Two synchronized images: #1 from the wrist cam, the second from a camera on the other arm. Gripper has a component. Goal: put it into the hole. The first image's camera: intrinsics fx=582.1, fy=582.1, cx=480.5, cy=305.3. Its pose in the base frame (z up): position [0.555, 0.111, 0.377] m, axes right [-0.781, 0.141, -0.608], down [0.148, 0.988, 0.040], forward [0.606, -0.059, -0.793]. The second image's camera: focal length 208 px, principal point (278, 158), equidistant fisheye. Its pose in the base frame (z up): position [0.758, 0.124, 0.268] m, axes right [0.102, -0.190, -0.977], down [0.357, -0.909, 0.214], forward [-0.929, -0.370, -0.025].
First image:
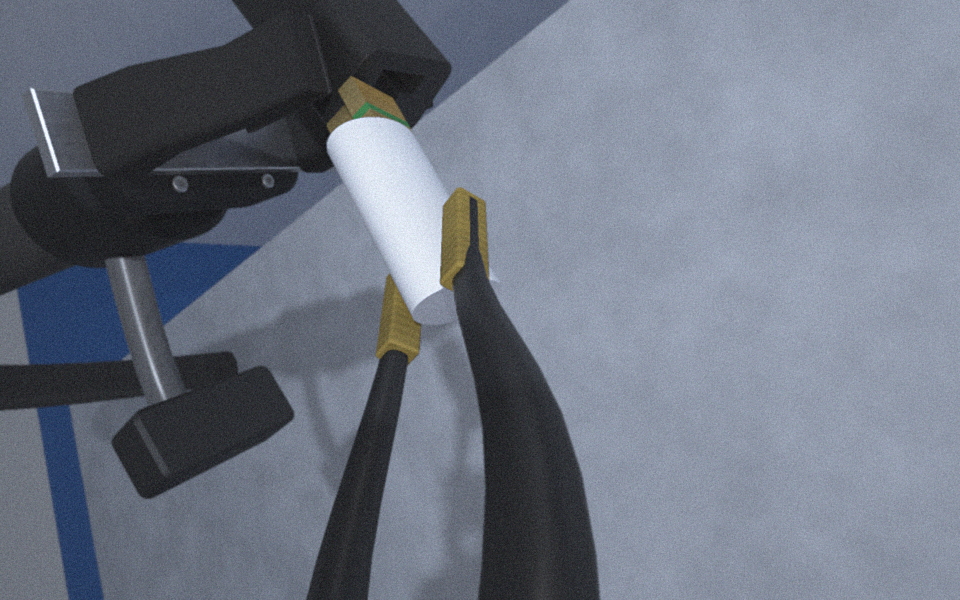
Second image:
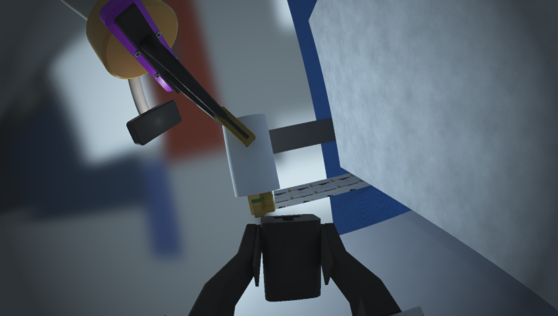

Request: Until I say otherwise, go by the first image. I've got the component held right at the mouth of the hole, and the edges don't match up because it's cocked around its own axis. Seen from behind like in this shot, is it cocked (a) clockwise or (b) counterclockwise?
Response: a
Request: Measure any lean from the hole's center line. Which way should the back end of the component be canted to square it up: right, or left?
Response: It should be canted right.
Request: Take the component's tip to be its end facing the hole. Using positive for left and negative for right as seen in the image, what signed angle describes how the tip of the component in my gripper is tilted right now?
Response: -7°
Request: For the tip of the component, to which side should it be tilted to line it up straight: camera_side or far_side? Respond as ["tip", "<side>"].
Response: ["tip", "camera_side"]
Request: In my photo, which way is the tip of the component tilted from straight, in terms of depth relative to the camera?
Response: Away from the camera
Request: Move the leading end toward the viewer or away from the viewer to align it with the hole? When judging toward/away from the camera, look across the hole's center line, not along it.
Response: Away
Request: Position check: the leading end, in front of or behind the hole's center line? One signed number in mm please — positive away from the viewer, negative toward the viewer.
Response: -12.6
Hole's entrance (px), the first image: (389, 98)
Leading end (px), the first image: (352, 106)
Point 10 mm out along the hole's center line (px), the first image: (411, 125)
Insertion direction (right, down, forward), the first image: [-0.60, -0.78, 0.20]
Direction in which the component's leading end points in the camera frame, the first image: [-0.47, -0.83, 0.30]
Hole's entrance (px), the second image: (288, 218)
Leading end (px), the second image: (262, 214)
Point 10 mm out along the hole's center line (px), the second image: (287, 202)
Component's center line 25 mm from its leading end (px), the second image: (253, 173)
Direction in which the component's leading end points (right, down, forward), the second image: [0.20, 0.98, -0.06]
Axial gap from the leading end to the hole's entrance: 3.2 mm
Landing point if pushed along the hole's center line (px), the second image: (262, 219)
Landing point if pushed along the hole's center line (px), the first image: (344, 97)
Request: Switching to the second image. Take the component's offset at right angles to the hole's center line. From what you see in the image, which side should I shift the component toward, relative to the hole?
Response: The right
